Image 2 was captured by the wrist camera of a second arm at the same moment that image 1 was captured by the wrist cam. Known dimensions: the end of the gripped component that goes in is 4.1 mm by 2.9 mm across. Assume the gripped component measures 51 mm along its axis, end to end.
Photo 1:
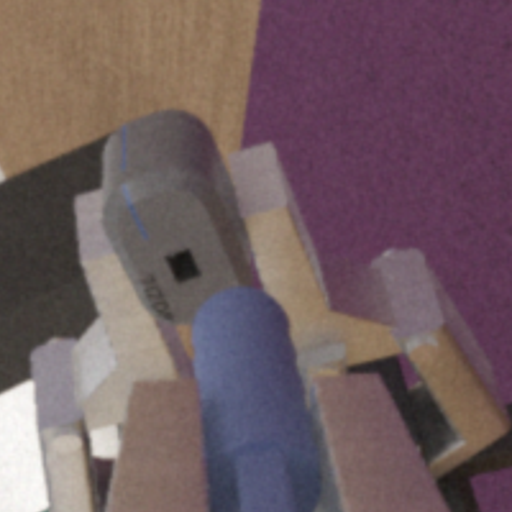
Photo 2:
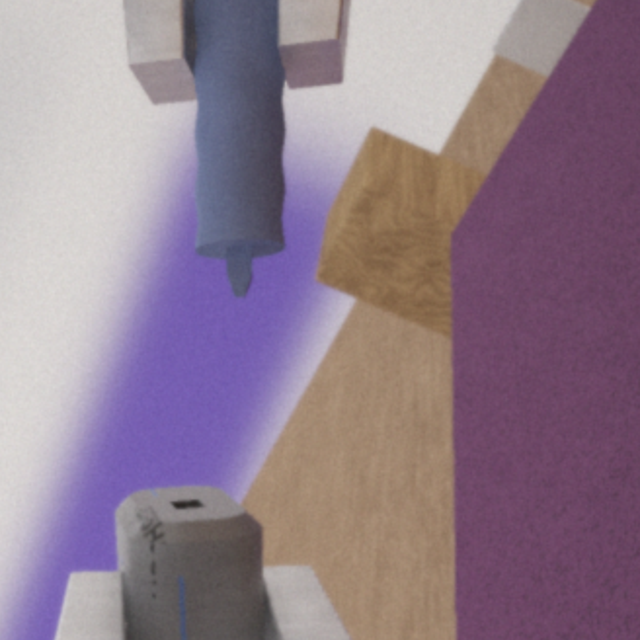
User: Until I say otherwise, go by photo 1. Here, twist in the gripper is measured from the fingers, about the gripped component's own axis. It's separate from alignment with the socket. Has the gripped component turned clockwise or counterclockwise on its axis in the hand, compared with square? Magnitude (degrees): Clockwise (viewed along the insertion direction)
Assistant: Counterclockwise, 6°

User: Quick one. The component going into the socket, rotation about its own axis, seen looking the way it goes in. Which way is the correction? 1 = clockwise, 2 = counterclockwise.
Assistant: 2

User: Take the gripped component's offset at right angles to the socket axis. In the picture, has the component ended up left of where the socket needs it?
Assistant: No

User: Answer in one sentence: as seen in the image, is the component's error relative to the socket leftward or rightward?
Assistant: Its error is rightward.

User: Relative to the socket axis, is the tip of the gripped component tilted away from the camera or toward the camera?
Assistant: Away

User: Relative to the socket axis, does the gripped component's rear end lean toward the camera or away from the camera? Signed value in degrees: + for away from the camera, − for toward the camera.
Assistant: -9

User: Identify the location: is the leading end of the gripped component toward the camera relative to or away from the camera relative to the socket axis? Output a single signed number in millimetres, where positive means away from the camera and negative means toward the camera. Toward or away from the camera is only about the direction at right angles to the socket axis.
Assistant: -9
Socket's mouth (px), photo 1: [183, 266]
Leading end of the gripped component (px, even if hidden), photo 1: [238, 311]
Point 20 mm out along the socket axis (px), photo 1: [189, 363]
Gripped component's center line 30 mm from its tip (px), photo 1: [260, 464]
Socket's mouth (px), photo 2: [187, 504]
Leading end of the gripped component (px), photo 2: [239, 296]
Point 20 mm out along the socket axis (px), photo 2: [180, 325]
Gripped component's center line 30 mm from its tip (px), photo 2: [239, 21]
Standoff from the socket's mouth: 23 mm
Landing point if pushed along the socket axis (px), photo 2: [243, 488]
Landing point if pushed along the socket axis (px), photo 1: [225, 203]
